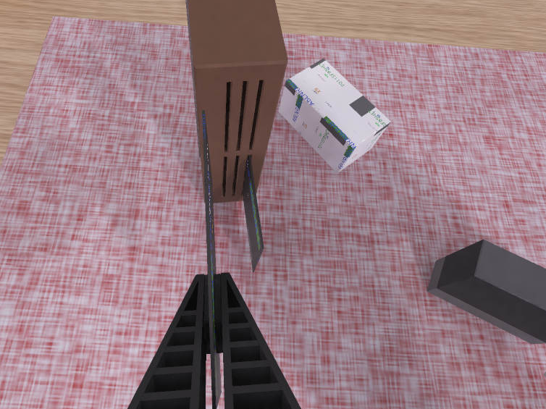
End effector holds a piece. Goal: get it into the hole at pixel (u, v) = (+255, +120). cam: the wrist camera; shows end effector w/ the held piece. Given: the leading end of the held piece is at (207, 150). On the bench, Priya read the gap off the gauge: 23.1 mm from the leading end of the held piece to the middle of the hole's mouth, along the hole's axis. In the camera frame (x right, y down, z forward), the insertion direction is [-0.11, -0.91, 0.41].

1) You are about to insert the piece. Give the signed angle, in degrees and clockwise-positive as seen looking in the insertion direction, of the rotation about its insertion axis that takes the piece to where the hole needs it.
+2°

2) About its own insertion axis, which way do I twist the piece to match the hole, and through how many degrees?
Clockwise, through 2 degrees.

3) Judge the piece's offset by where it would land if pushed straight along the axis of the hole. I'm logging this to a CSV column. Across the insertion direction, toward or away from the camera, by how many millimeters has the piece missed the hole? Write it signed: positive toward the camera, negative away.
18.1

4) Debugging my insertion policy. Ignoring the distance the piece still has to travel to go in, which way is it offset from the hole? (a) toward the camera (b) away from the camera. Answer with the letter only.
a
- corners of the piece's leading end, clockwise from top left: (202, 112), (204, 112), (212, 178), (210, 179)
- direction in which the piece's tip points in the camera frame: [-0.07, -0.91, 0.41]
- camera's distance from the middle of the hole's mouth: 17.7 cm
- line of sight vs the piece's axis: 60°
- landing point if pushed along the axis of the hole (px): (203, 103)
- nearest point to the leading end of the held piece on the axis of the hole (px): (262, 164)
